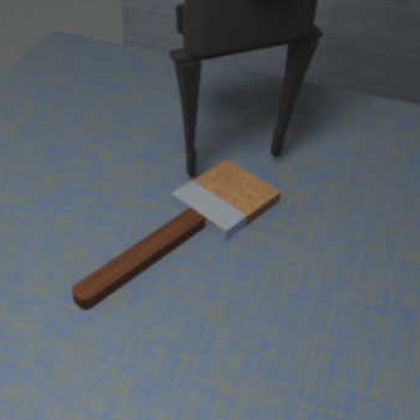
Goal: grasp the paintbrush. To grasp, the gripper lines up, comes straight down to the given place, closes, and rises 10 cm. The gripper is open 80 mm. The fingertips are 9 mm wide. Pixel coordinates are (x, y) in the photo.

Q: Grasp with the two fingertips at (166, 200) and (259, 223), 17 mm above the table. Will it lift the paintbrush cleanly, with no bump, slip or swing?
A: No.
